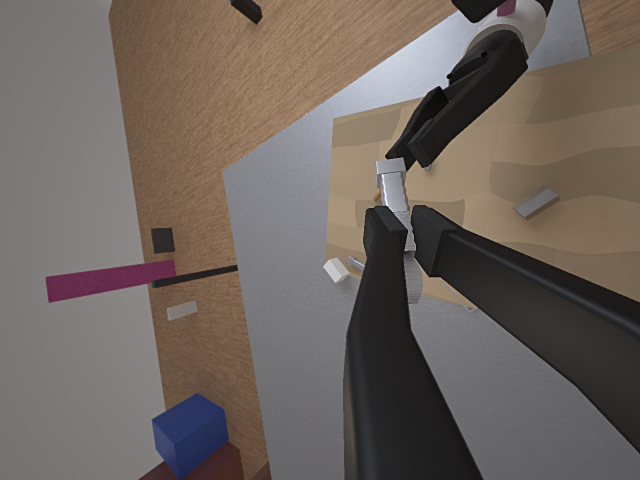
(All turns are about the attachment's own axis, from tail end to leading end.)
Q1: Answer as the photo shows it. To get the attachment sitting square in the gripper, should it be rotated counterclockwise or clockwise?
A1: clockwise
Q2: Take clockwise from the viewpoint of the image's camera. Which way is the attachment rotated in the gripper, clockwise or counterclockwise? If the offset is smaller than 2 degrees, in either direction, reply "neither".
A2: counterclockwise
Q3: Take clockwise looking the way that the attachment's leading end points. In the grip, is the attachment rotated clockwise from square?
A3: no
